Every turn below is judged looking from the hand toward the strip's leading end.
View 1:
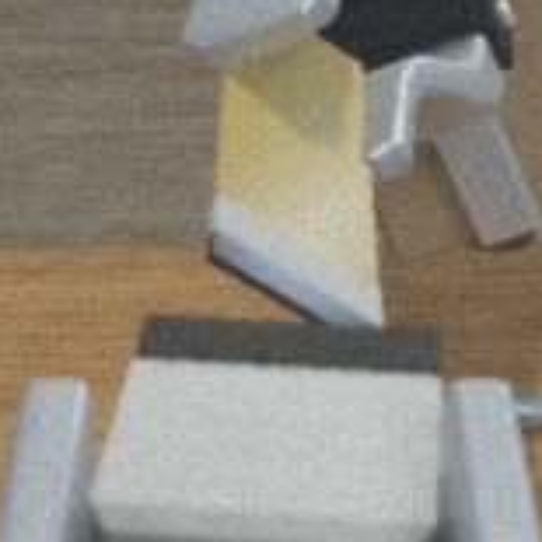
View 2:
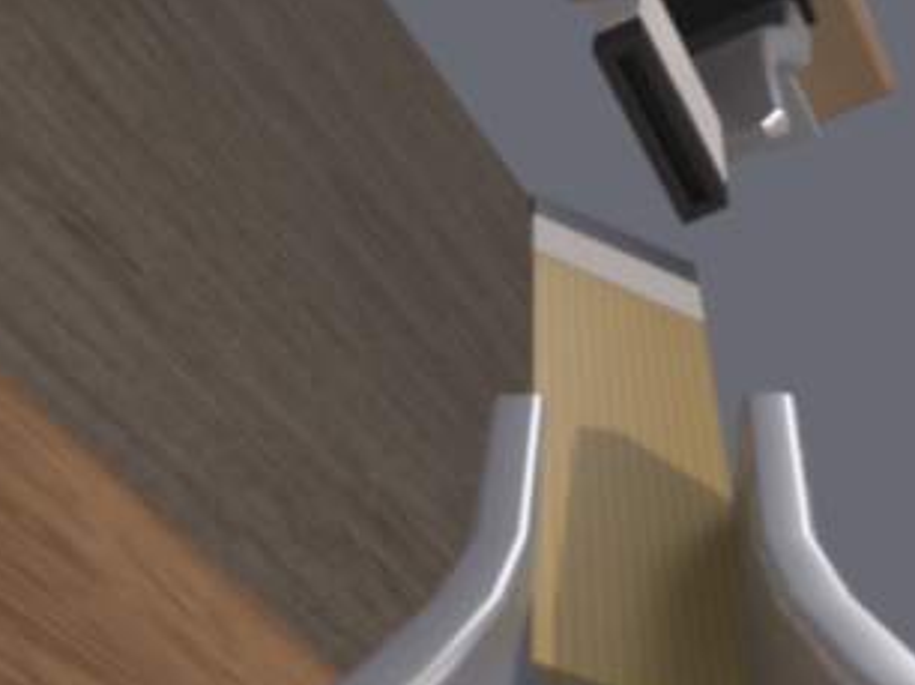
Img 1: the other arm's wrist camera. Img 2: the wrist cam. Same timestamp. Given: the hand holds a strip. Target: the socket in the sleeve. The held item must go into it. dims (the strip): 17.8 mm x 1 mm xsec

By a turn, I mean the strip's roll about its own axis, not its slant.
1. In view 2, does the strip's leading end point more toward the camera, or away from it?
away

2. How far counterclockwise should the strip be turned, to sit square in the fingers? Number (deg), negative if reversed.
30

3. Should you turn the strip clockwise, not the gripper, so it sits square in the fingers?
no
